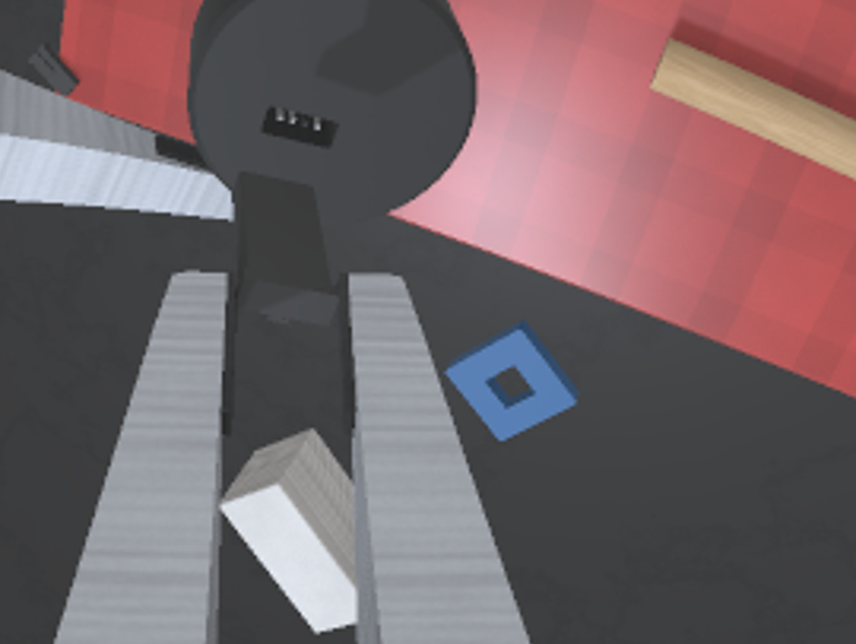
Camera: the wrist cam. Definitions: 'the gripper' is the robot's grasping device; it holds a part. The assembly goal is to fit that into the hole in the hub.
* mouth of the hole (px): (299, 127)
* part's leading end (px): (272, 189)
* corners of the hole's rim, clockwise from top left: (268, 105), (339, 122), (330, 149), (260, 132)
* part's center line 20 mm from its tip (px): (284, 280)
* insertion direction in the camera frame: [-0.06, -0.61, 0.79]
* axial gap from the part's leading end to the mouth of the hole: 17.0 mm
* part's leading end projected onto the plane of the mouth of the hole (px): (268, 132)
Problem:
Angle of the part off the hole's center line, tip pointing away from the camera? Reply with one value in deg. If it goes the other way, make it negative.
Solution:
-4
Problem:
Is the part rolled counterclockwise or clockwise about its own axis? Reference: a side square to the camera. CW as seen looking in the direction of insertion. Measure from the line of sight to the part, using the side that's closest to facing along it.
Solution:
clockwise
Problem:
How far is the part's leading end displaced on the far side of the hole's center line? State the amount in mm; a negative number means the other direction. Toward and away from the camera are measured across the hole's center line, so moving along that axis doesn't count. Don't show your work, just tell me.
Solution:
0.3
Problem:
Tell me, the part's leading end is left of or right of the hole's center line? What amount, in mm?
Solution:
left, 4.9 mm
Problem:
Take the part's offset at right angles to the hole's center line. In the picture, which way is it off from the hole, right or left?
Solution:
left
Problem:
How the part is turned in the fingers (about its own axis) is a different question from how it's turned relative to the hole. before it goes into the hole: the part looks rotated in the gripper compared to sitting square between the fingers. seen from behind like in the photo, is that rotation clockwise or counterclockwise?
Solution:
clockwise
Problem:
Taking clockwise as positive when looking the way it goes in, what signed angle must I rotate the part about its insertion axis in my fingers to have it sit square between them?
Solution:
-17°
